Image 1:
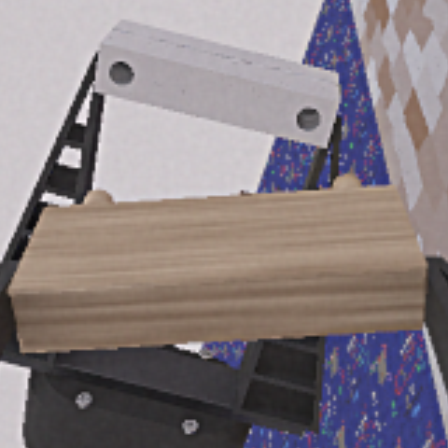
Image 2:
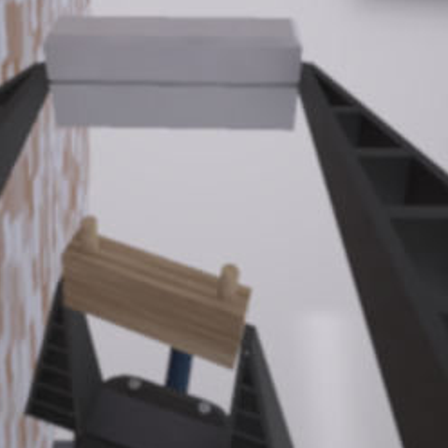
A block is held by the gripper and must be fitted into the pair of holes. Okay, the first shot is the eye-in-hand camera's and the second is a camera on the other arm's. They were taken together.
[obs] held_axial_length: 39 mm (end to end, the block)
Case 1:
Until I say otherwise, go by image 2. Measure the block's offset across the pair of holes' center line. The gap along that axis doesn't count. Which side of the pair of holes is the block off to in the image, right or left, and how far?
Left, 7.0 mm
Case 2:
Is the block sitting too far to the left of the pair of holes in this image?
Yes
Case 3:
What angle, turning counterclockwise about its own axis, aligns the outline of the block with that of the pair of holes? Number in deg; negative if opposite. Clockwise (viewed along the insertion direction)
-16
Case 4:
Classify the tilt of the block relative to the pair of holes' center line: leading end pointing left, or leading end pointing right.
right
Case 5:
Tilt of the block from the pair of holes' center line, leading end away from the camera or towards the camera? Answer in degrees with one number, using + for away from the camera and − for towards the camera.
-1
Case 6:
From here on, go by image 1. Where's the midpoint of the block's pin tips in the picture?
(223, 193)
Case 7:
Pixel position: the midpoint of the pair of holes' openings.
(215, 96)
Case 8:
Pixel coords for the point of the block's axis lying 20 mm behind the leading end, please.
(221, 247)
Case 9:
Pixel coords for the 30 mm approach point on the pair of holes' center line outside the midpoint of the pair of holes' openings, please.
(199, 143)
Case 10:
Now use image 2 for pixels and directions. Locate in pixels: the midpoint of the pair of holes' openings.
(176, 112)
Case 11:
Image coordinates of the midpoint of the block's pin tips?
(157, 245)
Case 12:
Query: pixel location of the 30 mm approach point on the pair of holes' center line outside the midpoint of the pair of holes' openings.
(179, 197)
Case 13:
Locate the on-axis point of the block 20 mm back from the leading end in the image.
(154, 287)
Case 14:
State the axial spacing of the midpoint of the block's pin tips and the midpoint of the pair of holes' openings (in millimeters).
49.8
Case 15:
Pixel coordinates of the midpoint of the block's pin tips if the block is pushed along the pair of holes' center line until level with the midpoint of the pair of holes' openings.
(148, 112)
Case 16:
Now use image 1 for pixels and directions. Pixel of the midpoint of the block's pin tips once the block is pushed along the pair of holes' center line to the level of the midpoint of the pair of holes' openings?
(244, 104)
